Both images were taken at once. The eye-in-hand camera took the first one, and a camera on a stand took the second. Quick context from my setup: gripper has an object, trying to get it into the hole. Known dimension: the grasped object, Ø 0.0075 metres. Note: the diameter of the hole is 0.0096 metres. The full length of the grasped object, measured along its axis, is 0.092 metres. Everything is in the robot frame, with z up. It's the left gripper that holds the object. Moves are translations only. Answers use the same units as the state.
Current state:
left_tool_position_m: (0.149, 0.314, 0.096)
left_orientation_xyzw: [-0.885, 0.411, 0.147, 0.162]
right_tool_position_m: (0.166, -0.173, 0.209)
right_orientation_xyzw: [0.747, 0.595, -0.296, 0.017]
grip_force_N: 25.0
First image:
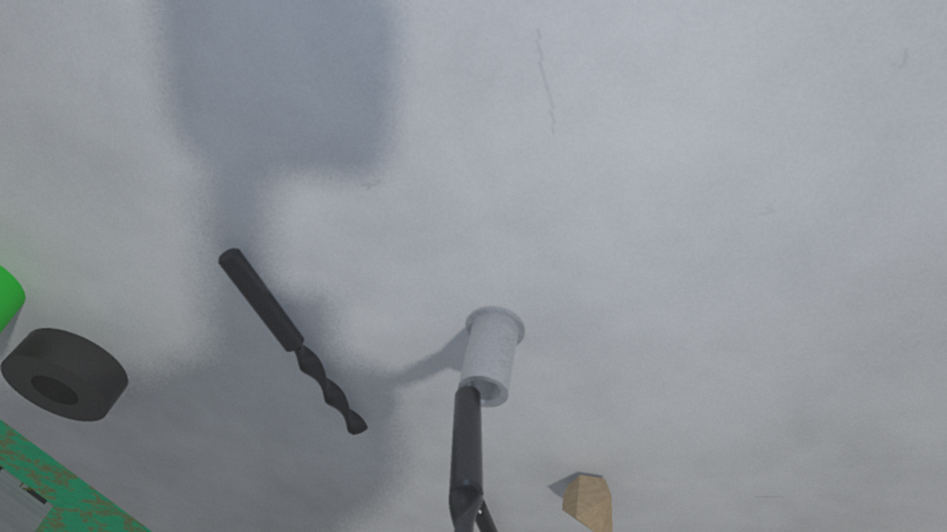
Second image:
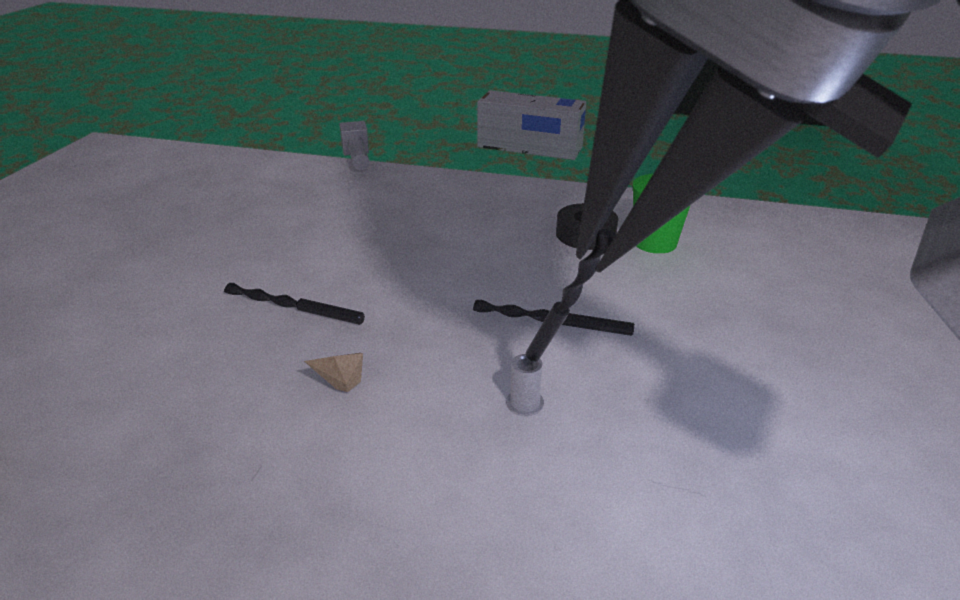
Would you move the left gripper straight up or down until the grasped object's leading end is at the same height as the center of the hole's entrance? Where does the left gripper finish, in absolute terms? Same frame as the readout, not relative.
(0.149, 0.314, 0.093)
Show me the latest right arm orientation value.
[0.747, 0.595, -0.296, 0.017]
